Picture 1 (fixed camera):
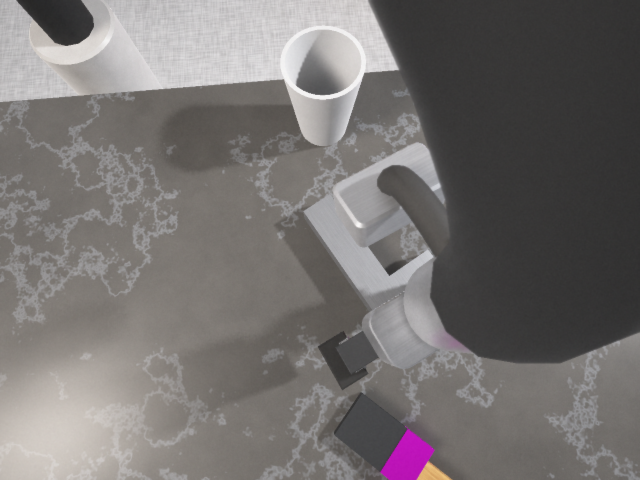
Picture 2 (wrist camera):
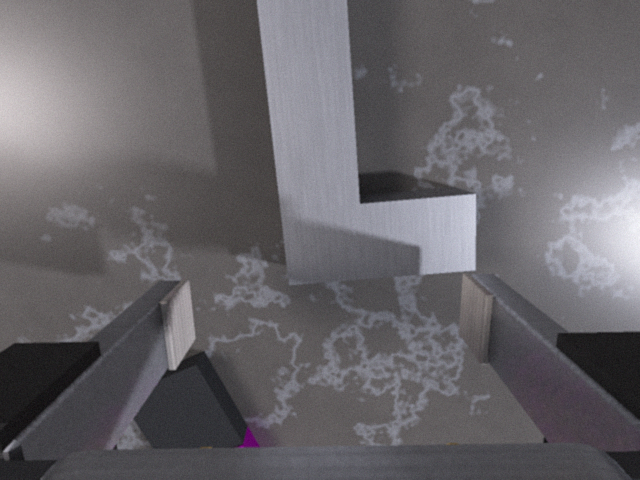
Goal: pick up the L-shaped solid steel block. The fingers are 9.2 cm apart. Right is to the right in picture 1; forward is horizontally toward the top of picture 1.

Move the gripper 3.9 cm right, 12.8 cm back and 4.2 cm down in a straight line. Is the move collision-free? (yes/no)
no
